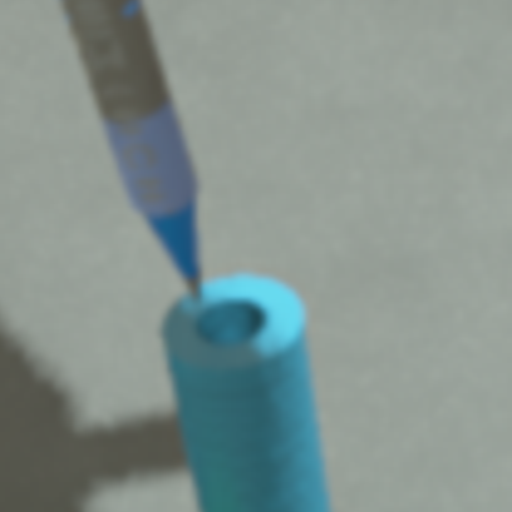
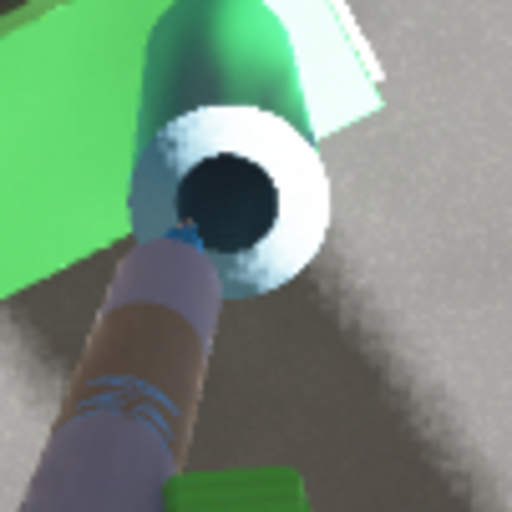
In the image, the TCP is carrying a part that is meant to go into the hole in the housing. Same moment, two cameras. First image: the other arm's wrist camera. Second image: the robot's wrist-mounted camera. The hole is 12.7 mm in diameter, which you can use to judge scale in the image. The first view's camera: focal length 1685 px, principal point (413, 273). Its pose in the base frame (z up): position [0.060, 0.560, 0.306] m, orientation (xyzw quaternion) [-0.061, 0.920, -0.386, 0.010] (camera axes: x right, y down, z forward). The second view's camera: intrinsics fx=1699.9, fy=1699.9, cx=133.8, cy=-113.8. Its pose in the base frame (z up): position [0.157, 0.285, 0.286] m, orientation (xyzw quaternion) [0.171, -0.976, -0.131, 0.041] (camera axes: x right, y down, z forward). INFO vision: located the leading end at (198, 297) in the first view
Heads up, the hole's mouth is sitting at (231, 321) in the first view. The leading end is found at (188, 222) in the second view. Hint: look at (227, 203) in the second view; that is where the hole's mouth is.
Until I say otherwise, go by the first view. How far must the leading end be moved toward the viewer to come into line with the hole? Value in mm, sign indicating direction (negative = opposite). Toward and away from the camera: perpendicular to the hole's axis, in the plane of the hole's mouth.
0

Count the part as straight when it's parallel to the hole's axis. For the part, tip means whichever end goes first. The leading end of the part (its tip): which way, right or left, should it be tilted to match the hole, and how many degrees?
Left, 5.8°

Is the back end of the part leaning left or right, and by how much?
Left, 5.8°

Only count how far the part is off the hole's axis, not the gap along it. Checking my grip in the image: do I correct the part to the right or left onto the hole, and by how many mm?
Right, 5 mm
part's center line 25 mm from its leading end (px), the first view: (159, 176)
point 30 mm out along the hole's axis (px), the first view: (205, 175)
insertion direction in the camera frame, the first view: [0.07, 0.78, 0.62]
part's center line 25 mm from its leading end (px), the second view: (163, 303)
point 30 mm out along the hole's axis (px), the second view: (233, 297)
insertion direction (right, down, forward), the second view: [0.03, -0.14, 0.99]
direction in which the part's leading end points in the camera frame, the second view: [0.14, -0.14, 0.98]
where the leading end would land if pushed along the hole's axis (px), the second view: (188, 204)
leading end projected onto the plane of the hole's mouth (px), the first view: (204, 327)

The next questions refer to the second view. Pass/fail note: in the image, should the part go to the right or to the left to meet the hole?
To the right

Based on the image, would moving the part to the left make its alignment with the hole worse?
Yes

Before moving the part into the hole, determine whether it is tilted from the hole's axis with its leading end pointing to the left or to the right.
right
